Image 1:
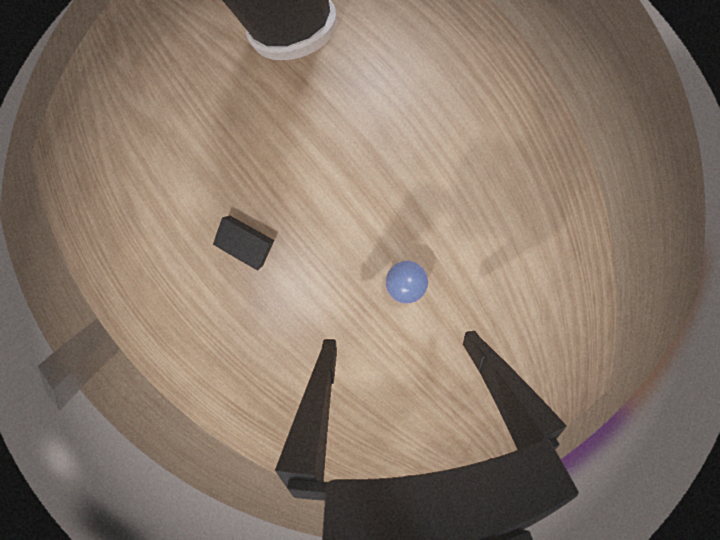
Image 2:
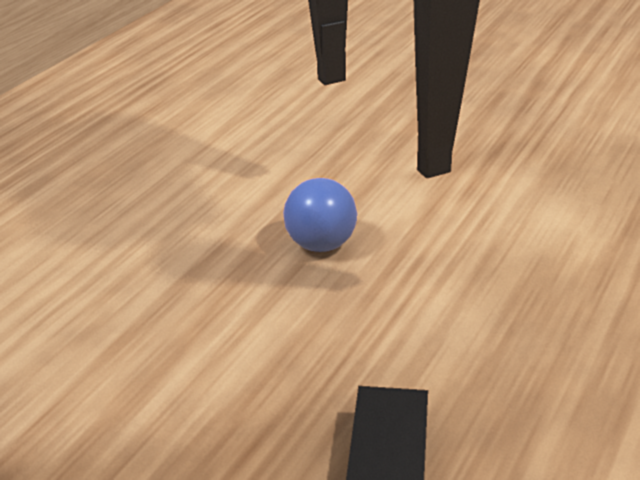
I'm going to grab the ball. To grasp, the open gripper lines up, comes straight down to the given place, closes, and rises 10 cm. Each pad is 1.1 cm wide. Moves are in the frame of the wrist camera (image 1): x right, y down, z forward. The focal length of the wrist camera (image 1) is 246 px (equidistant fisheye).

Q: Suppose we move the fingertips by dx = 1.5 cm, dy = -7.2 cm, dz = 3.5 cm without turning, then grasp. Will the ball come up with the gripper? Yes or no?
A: No

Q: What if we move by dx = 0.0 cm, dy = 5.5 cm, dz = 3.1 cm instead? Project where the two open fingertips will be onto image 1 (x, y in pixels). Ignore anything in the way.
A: [341, 390] and [445, 383]

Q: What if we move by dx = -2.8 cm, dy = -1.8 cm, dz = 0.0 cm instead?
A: [300, 322] and [432, 318]

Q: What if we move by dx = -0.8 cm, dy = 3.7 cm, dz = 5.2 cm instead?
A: [334, 365] and [434, 360]

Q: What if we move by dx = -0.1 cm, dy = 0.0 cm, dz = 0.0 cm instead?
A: [336, 346] and [462, 338]

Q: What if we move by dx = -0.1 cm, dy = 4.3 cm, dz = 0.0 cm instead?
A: [337, 394] and [457, 385]

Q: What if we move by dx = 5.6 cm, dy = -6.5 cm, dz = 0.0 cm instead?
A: [411, 261] and [521, 259]

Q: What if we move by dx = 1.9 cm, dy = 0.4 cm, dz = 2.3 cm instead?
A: [361, 343] and [471, 334]

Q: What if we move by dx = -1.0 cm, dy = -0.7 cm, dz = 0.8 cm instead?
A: [324, 334] and [449, 328]
